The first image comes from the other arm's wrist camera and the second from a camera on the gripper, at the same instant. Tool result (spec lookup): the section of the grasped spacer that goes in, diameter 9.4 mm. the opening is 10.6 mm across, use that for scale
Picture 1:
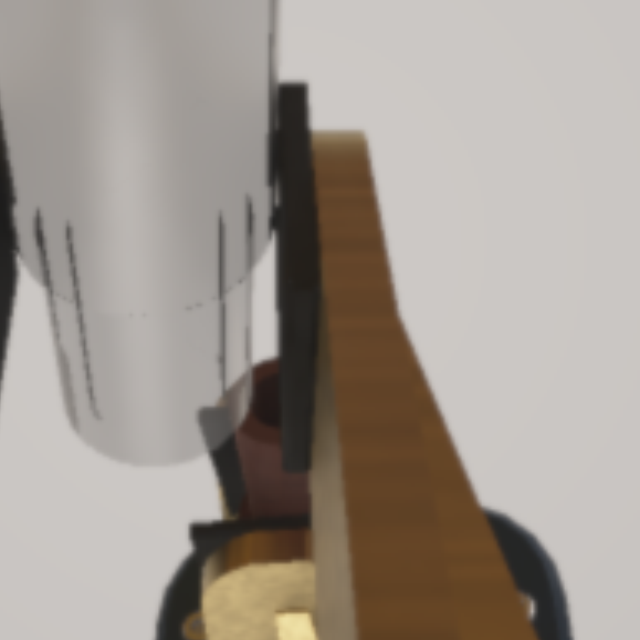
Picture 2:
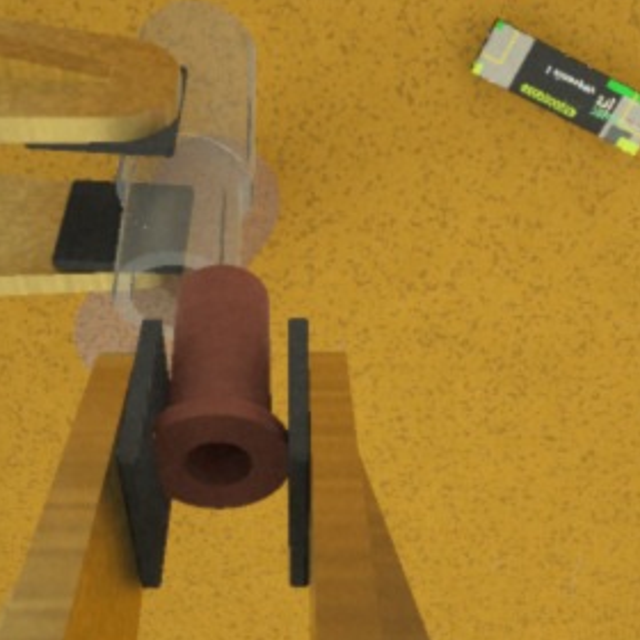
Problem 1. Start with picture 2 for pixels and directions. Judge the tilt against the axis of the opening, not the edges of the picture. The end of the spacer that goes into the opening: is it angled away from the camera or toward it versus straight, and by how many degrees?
Away from the camera, 6.7°
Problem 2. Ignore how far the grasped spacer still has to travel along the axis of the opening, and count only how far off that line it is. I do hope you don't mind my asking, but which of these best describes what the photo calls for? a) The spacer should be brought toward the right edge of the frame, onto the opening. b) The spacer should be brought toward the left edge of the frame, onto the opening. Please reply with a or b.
b
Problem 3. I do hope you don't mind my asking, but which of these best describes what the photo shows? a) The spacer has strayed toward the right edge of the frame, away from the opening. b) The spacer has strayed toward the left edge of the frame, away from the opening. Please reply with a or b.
a
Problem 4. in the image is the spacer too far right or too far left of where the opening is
too far right
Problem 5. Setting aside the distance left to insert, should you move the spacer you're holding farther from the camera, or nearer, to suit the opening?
Farther
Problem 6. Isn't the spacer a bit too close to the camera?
Yes
